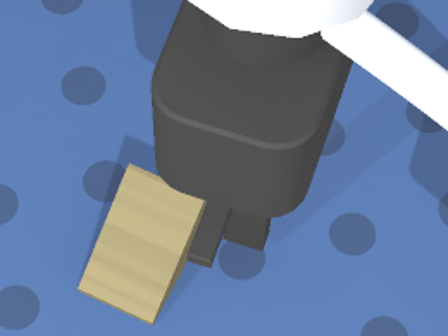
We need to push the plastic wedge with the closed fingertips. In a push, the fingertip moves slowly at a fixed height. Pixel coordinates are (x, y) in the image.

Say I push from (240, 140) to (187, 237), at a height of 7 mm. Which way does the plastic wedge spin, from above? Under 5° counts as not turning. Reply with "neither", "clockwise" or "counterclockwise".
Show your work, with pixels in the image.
In the image, it goes mostly down.
The center of mass is at (149, 235).
The push's line passes right of the center of mass.
Pushing down, right of the center of mass, turns it clockwise.
Answer: clockwise
